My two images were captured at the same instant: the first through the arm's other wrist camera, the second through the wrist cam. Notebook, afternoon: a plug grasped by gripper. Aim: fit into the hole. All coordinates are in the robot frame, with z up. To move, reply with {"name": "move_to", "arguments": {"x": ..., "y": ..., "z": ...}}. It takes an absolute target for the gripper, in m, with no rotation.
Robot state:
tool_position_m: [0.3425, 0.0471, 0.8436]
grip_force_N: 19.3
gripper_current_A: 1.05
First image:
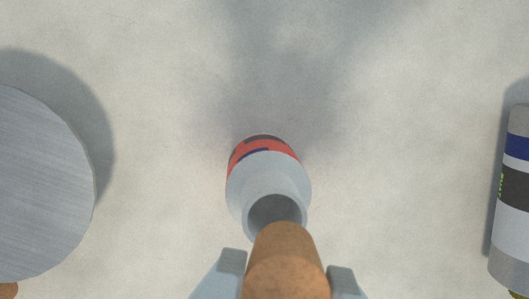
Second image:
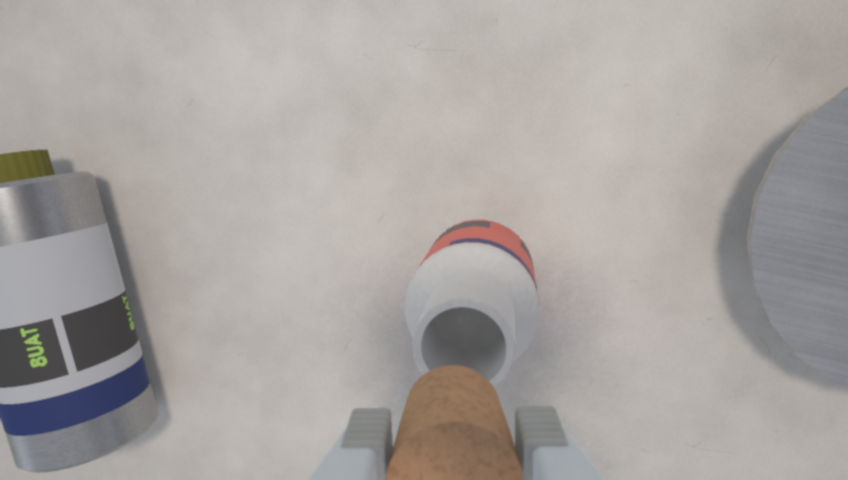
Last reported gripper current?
1.05 A

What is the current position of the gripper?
[0.3425, 0.0471, 0.8436]
